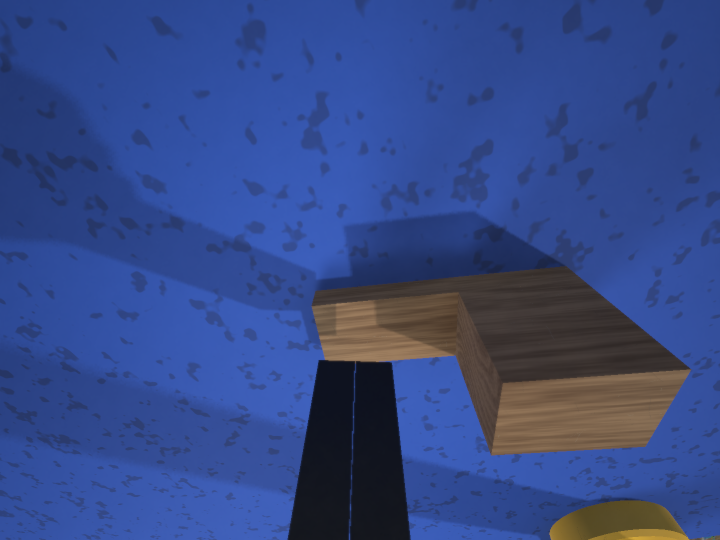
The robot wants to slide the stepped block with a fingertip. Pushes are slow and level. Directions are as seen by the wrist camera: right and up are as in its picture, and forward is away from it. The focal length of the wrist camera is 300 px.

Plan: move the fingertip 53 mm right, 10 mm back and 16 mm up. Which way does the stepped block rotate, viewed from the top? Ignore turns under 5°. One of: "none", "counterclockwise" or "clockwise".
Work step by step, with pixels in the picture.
The push goes from [354, 379] to [513, 342].
In the picture, it goes mostly right.
The center of mass is at [498, 343]. Projected to the push's height, it's at [512, 367].
The push's line passes above the center of mass.
Pushing right, above the center of mass, turns it clockwise.
Answer: clockwise
